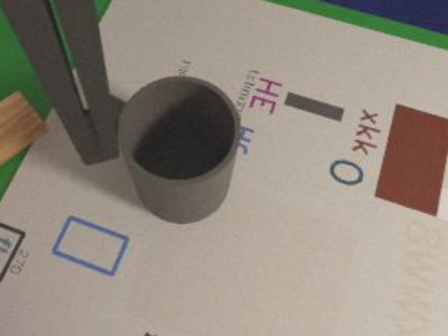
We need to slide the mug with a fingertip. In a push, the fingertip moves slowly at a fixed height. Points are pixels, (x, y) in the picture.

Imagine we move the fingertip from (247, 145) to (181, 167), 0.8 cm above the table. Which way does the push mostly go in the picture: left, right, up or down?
left

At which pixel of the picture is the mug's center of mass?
(173, 155)

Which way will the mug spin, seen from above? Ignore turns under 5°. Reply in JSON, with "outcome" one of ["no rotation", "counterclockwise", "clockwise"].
{"outcome": "no rotation"}
